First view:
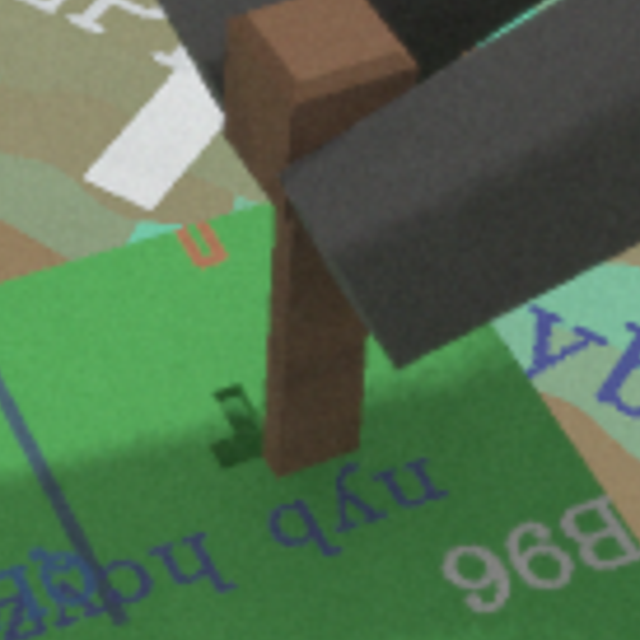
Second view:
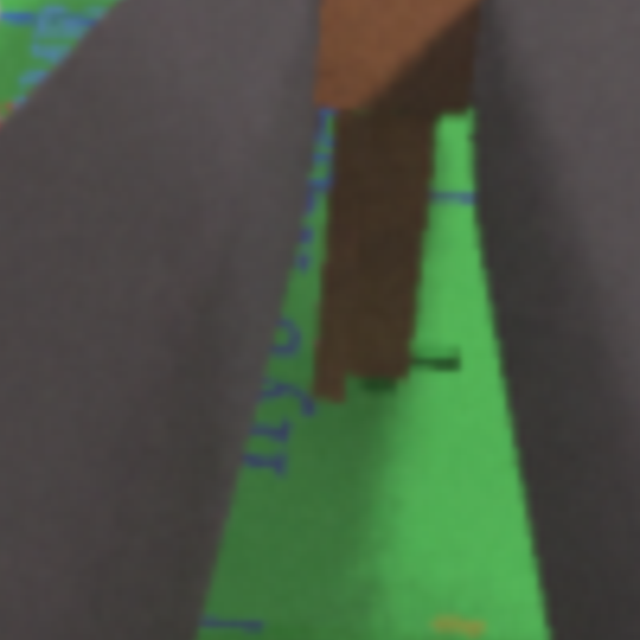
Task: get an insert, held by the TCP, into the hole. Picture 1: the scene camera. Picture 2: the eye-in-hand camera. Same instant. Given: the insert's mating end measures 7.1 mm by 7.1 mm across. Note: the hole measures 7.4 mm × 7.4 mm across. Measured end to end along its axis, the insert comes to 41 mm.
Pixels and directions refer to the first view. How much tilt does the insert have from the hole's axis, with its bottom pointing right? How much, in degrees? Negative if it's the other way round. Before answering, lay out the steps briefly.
Bottom at [296, 434]
30 mm back along its center line: [314, 151]
If it were straight, that would be at [323, 165]
The difference has a component of 10.2 px left
At about 13.9 px/mm, that's 10.2 / 13.9 = 0.7 mm
Its rear end leans asin(0.7 / 30) = 1° that way, so its bottom points right
=> +1
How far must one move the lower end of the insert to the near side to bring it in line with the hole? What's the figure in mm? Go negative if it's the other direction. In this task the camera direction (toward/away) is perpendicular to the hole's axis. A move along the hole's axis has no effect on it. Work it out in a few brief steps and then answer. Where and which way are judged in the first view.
The first view: bottom at [296, 434], hole at [245, 421]
The second view: bottom at [361, 367], hole at [412, 355]
Let g be the gap along the axis, d the offset away from the first view's camera, and s the offset to the right in the first view
s ≈ 4.1 mm
In the first view it looks -0.7 mm out along the axis: 0.64 g + 0.77 d - 0.01 s = -0.7
In the second view it looks -1.1 mm out along the axis: 0.66 g - 0.37 d - 0.65 s = -1.1
Solving: g = 1.3 mm, d = -1.9 mm
=> -1.9
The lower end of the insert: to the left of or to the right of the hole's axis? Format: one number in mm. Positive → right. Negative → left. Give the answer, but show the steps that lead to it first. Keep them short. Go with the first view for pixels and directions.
Bottom at [296, 434], hole at [245, 421]
Gap along the axis ≈ 1.3 mm
Pushed straight in, it lands at [295, 445]
Its miss has a component of 52.4 px right
Scale that way ≈ 12.83 px/mm
Offset = 52.4 / 12.83 = 4.1 mm
=> +4.1
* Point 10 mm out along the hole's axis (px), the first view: [252, 336]
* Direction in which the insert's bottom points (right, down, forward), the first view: [-0.02, 0.79, 0.61]
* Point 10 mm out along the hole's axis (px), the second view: [417, 258]
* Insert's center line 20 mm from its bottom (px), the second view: [382, 165]
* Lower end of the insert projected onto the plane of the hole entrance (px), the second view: [360, 379]
